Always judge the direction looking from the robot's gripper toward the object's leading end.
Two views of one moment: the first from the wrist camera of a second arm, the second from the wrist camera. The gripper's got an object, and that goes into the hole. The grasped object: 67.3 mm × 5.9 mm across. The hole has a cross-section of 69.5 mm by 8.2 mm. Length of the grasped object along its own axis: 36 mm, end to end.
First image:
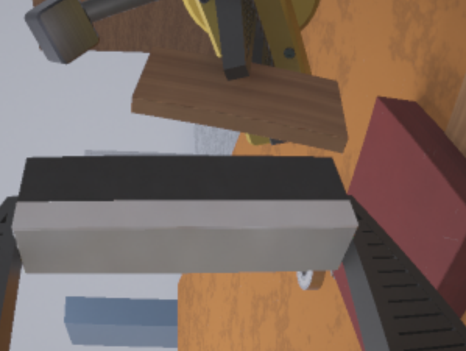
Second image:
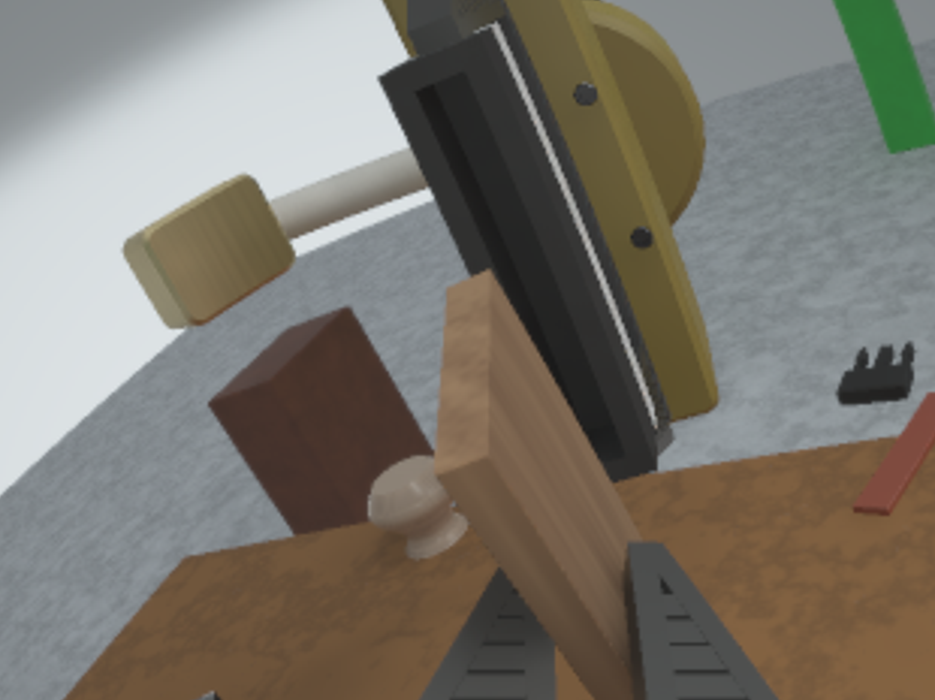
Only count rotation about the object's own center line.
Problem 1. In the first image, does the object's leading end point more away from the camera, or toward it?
toward
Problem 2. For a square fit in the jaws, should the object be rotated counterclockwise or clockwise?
clockwise
